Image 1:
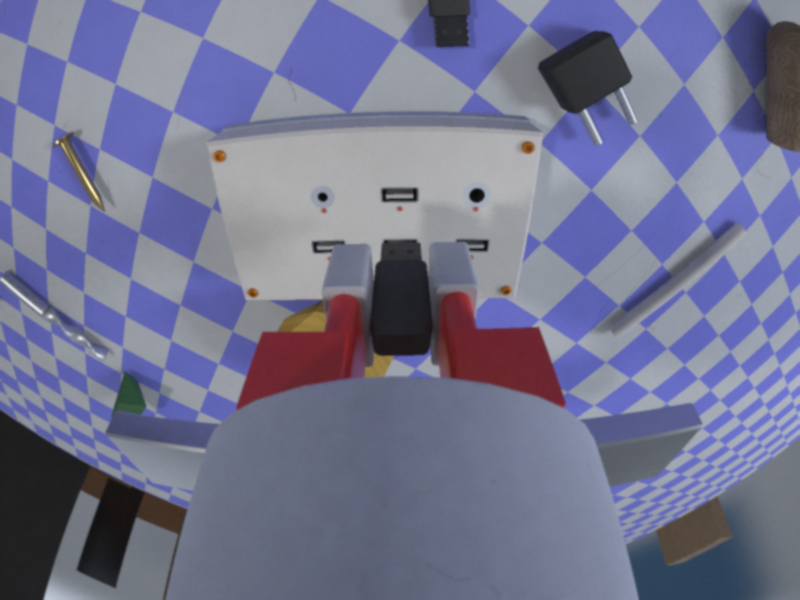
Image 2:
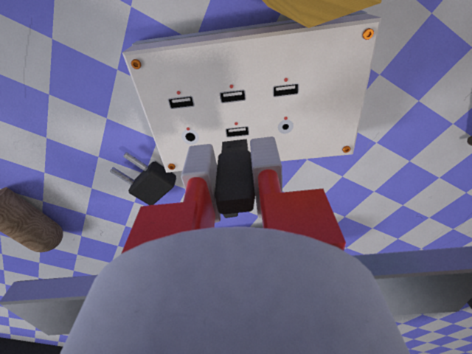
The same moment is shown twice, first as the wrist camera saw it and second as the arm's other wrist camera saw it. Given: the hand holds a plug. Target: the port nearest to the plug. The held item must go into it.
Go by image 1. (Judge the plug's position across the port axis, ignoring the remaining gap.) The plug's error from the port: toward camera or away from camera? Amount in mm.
Away from camera, 7.2 mm.
